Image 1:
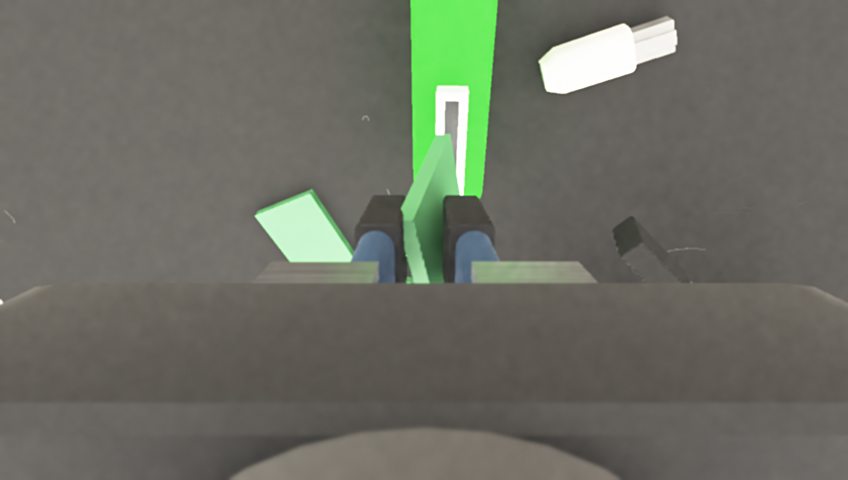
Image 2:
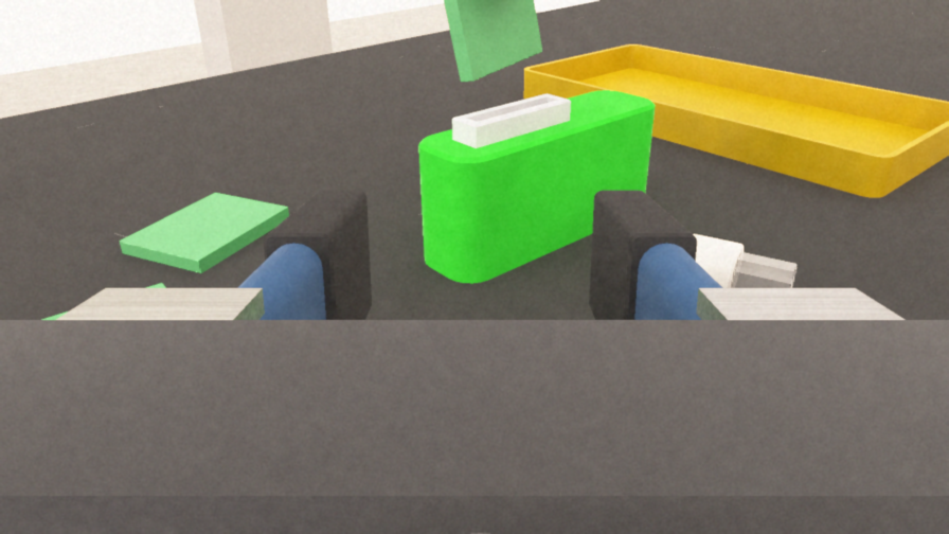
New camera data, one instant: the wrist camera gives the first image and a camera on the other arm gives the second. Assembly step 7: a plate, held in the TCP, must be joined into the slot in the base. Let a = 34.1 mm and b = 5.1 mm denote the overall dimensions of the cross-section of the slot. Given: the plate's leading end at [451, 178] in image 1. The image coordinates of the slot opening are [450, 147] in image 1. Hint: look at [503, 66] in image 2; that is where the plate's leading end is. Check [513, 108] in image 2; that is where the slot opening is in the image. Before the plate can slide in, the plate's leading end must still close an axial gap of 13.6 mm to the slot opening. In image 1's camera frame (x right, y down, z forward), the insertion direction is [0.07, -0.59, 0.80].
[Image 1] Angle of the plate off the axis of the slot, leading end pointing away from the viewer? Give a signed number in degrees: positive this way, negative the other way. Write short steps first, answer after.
Leading end at [451, 178]
30 mm back along its center line: [430, 235]
If it were straight, that would be at [449, 228]
The difference has a component of 8.7 px away from the viewer
At about 2.82 px/mm, that's 8.7 / 2.82 = 3.1 mm
Its tail end leans asin(3.1 / 30) = 6° that way, so its leading end points toward the viewer
Answer: -6

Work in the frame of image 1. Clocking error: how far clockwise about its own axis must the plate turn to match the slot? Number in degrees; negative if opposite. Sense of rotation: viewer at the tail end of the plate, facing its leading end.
10

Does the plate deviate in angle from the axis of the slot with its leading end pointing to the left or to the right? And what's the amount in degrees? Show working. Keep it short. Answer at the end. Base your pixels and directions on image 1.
Leading end at [451, 178]
30 mm back along its center line: [430, 235]
If it were straight, that would be at [449, 228]
The difference has a component of 19.0 px to the left
At about 3.44 px/mm, that's 19.0 / 3.44 = 5.5 mm
Its tail end leans asin(5.5 / 30) = 11° that way, so its leading end points to the right
Answer: 11 deg right

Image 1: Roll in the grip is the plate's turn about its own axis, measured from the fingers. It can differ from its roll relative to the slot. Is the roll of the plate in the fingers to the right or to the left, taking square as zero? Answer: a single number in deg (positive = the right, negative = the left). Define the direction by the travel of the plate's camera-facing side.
-11

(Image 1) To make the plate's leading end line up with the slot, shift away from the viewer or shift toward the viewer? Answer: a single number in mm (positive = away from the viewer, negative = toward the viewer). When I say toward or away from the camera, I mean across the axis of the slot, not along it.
-5.0

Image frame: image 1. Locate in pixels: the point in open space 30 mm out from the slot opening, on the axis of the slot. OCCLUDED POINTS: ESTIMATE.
[448, 190]

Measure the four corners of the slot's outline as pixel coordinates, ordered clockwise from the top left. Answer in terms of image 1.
[444, 100], [459, 100], [455, 189], [442, 189]

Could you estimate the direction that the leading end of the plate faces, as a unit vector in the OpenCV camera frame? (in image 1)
[0.25, -0.65, 0.72]

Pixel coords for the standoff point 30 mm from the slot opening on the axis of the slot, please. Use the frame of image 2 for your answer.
[515, 4]

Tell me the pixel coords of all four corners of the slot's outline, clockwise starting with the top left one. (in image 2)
[465, 117], [546, 96], [558, 99], [476, 121]

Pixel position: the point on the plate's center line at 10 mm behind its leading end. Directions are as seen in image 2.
[496, 30]

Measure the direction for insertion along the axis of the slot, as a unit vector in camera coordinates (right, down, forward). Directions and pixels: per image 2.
[0.01, 0.88, 0.48]

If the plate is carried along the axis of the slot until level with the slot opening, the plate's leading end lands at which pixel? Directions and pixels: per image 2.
[503, 112]

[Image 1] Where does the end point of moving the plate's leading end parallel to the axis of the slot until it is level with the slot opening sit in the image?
[452, 160]
